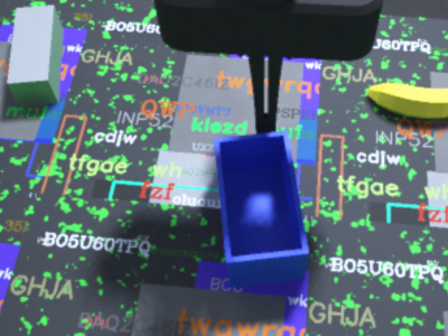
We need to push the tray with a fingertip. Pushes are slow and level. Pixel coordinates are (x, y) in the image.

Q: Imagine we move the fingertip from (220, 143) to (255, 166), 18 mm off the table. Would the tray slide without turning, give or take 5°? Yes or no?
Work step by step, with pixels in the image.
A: In the image, it goes mostly right.
The center of mass is at (259, 210).
The push's line passes above the center of mass.
Pushing right, above the center of mass, turns it clockwise.
Answer: No
